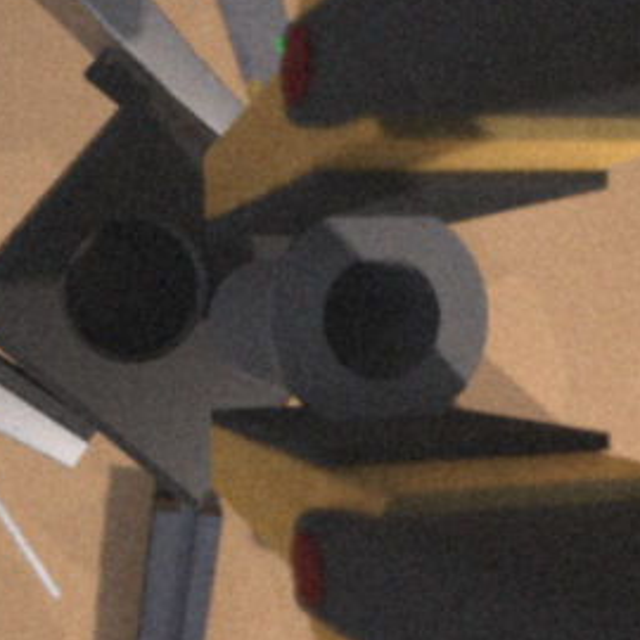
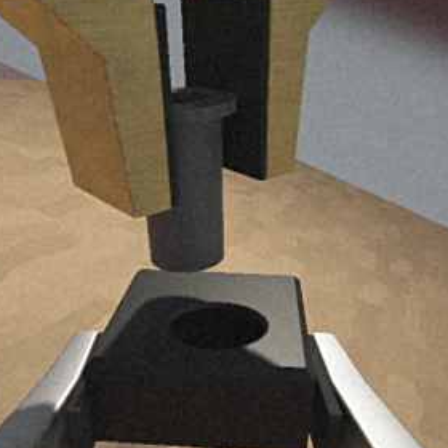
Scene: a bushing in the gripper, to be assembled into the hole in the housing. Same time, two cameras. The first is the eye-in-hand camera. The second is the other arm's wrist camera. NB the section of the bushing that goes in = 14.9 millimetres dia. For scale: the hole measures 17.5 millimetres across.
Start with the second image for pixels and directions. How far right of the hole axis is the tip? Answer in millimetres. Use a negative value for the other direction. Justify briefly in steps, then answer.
Tip at (187, 255), hole at (216, 323)
Gap along the axis ≈ 7.9 mm
Pushed straight in, it lands at (187, 292)
Its miss has a component of 29.2 px left
Scale that way ≈ 5.12 px/mm
Offset = 29.2 / 5.12 = 5.7 mm
=> -5.7

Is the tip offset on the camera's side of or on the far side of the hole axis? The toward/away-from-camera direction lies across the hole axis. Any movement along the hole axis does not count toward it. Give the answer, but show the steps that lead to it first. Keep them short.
The second image: tip at (187, 255), hole at (216, 323)
The first image: tip at (267, 321), hole at (133, 288)
Let g be the gap along the axis, d the offset away from the second image's camera, and s the offset to the right in the second image
s ≈ -5.7 mm
In the second image it looks 13.4 mm out along the axis: 0.89 g + 0.45 d + 0.01 s = 13.4
In the first image it looks 16.8 mm out along the axis: 0.23 g + 0.89 d - 0.39 s = 16.8
Solving: g = 7.9 mm, d = 14.3 mm
=> Far side

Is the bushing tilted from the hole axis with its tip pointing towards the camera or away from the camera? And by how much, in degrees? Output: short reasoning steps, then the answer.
If it were straight, the bushing would be seen about 70° from end-on
It's seen about 65° from end-on
Its tail end leans 70 - 65 = 5° towards the camera, so its tip points away from the camera
=> 5° away
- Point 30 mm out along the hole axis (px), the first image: (208, 304)
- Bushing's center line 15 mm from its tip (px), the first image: (316, 320)
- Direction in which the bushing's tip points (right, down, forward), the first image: [-0.16, -0.03, 0.99]
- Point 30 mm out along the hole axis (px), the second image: (220, 153)
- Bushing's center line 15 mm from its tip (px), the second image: (182, 181)
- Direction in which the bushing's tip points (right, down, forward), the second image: [0.04, 0.83, 0.56]
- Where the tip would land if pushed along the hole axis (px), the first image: (244, 316)
